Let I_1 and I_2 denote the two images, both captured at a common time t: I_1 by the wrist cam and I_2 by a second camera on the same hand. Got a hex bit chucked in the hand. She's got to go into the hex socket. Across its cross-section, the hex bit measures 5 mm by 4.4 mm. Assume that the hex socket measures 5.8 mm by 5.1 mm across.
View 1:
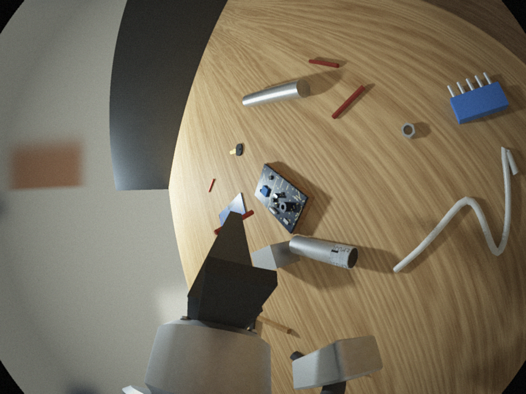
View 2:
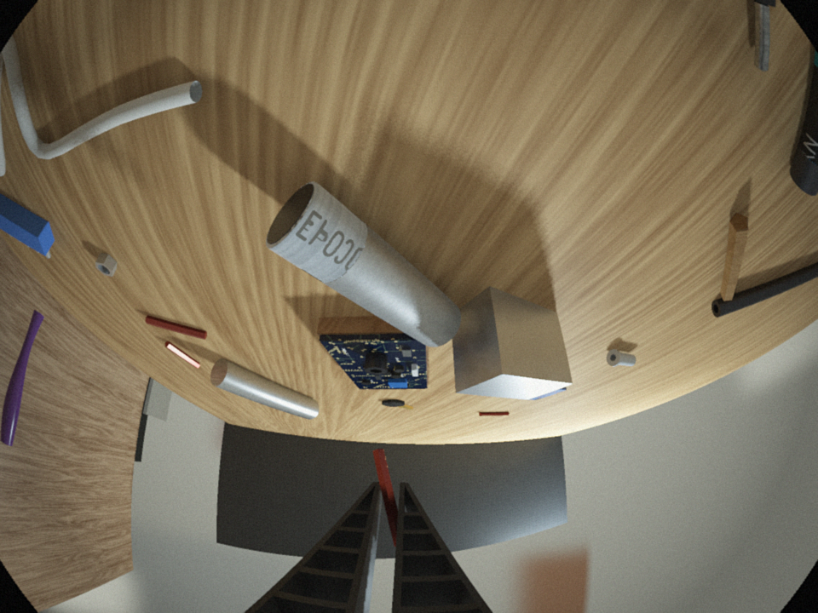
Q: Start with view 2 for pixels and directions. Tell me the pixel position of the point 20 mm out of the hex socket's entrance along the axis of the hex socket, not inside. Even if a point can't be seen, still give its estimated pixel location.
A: [374, 416]
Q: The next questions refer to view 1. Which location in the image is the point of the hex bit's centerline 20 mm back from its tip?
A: [234, 222]
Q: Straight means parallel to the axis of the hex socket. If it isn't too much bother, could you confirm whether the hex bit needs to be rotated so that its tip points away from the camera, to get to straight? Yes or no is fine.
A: No
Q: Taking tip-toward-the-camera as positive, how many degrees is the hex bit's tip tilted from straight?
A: -3 degrees
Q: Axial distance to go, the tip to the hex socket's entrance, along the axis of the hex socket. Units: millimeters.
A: 34.5 mm
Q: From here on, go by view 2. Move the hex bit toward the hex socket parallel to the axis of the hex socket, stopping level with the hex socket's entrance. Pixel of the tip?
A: [380, 370]
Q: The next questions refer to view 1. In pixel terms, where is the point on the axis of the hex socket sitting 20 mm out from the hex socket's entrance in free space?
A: [266, 208]
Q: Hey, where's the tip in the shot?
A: [252, 211]
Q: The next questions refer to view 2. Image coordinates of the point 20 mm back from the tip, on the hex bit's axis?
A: [388, 497]
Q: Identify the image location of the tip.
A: [378, 450]
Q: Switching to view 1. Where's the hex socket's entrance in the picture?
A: [282, 207]
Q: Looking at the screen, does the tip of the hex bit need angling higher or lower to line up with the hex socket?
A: Lower
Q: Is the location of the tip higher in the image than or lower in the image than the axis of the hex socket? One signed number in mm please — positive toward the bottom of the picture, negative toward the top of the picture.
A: 2.0
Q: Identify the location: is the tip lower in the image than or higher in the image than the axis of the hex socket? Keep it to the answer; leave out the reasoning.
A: lower
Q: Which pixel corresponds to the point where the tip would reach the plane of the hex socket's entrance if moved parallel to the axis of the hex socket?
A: [282, 209]
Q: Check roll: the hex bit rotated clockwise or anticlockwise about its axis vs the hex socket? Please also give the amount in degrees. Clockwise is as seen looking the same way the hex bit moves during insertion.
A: Unclear from this view: probably between 26 degrees clockwise and 3 degrees anticlockwise. I'd look again from closer, or from another side.
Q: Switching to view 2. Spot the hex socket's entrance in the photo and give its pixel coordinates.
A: [375, 371]
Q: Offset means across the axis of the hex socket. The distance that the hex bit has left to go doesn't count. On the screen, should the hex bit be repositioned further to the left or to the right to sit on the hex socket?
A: It should be repositioned further to the left.
